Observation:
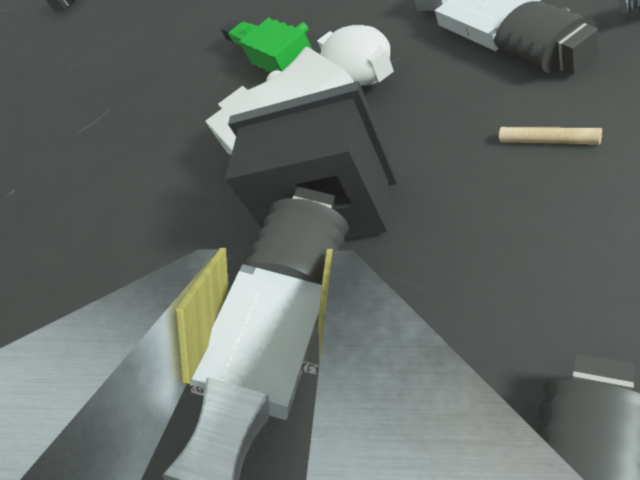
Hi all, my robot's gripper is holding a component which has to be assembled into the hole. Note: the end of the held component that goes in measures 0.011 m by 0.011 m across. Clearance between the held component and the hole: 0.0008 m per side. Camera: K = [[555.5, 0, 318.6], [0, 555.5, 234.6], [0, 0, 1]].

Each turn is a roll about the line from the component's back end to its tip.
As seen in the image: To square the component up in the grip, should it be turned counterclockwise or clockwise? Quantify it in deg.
counterclockwise, 7°
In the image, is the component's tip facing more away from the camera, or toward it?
away
